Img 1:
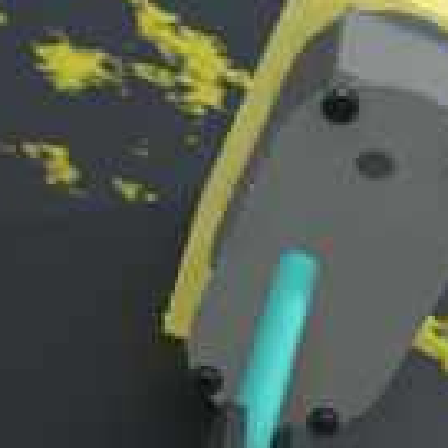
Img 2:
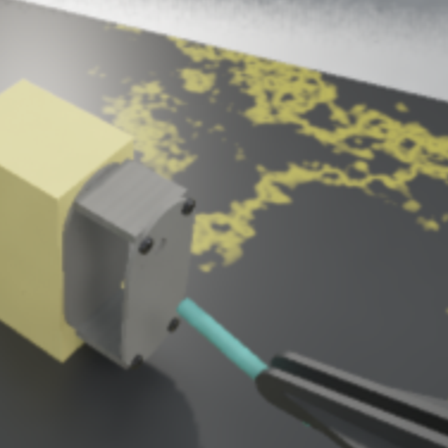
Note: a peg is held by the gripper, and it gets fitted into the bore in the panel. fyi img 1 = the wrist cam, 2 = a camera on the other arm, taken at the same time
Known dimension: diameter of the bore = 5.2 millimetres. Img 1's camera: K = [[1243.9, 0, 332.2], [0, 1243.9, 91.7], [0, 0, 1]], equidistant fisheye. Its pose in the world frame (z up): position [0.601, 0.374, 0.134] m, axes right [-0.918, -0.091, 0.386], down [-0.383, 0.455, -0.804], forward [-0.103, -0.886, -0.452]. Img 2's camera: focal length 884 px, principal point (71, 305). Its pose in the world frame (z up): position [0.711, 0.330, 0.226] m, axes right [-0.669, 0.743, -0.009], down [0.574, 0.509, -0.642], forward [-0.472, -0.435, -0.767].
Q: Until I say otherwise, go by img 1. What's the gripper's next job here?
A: Swing the peg's rear end 6° right and 13° toward the camera, pivoting on its tip. Shift the peg 7.9 mm right and 7.8 mm toward the camera. Then guide it straight in.
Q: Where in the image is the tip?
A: (299, 263)
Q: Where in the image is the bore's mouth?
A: (374, 167)
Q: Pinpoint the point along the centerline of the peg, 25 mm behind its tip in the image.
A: (251, 428)
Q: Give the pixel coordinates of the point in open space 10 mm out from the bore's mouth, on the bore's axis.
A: (371, 210)
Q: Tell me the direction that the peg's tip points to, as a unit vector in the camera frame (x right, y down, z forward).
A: [0.19, -0.63, 0.75]
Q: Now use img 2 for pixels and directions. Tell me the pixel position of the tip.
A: (181, 304)
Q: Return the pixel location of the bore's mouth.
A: (160, 246)
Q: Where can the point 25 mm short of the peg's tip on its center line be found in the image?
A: (254, 367)
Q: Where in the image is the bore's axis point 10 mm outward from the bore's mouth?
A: (191, 264)
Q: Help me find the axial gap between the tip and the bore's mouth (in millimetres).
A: 11.7 mm
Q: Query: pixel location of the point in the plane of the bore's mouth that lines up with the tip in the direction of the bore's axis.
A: (145, 282)
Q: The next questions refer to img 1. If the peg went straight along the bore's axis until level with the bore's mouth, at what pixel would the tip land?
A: (307, 211)
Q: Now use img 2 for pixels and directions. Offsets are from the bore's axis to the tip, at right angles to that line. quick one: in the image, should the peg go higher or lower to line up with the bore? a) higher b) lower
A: a
